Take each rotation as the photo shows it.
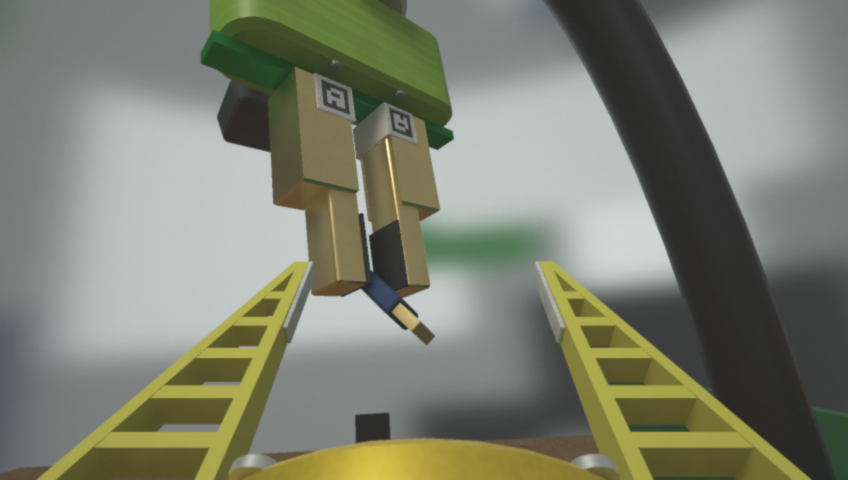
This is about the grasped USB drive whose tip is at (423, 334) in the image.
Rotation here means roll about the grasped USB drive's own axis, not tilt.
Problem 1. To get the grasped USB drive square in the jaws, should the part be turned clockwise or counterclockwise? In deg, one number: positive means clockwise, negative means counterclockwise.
-31
